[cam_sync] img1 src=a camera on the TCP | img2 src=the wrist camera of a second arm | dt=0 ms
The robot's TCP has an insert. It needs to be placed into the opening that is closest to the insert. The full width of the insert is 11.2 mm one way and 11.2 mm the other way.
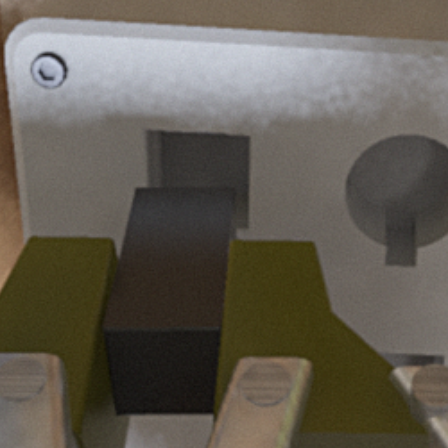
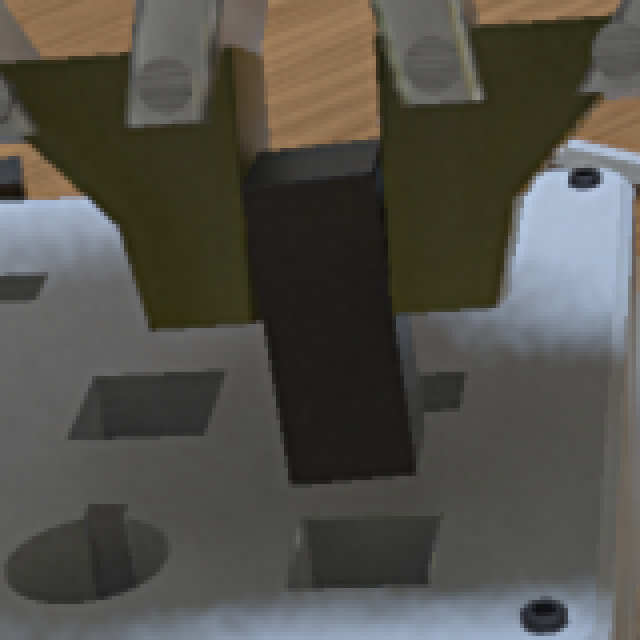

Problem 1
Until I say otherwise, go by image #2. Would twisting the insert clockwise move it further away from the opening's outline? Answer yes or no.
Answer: No

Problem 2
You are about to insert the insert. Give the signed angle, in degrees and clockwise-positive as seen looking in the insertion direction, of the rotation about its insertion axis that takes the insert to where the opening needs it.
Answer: +2°

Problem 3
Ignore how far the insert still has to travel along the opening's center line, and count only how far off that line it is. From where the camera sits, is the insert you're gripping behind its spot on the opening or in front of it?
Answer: Behind

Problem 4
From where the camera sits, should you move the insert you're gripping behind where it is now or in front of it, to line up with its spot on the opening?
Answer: In front

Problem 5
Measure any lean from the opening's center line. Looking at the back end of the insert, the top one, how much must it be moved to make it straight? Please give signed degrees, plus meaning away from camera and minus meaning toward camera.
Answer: -7°

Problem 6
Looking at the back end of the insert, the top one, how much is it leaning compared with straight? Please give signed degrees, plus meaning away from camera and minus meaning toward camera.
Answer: +7°
